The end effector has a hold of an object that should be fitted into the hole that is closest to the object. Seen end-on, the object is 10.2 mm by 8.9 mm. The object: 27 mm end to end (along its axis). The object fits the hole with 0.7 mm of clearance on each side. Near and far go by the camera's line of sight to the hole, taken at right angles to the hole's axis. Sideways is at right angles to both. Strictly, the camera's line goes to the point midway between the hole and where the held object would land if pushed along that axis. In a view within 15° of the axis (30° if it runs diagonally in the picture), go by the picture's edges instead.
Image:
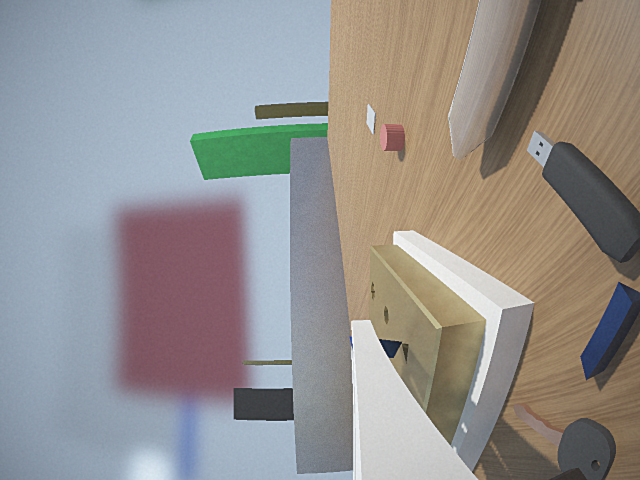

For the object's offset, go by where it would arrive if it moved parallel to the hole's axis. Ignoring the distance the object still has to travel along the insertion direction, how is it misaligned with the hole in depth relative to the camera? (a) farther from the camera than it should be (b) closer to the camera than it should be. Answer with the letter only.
a

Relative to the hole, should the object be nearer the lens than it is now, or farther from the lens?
Nearer

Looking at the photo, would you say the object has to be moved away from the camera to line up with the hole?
No

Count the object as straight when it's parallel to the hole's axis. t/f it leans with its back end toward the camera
true

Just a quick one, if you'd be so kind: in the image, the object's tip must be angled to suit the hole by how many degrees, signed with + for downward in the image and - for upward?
-8°

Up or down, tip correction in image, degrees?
Up 8°

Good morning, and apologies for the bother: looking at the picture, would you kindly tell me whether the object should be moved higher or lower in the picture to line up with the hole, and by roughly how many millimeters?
Lower, by 2.5 mm
